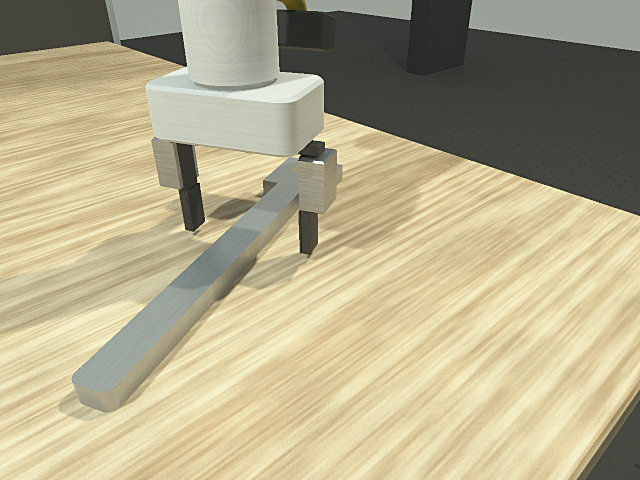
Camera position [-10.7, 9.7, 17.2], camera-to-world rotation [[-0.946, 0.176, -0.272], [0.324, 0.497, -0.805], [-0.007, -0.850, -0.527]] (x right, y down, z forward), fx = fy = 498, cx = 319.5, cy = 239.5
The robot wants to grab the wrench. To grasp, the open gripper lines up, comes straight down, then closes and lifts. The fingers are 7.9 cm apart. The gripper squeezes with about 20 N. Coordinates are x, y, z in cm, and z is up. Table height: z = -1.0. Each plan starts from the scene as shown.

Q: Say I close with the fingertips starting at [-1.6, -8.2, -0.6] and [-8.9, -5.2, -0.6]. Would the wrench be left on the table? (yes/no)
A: yes

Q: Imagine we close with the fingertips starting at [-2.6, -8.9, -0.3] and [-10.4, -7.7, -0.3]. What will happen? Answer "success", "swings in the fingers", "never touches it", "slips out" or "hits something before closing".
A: swings in the fingers

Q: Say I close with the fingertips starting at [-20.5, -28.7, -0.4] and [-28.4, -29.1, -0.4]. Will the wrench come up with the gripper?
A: No

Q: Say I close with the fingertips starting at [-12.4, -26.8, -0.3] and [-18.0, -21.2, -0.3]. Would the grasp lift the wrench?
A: No.

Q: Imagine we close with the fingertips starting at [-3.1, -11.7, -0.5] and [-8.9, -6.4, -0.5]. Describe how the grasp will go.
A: It swings in the fingers, since they grip too far from its center of mass.
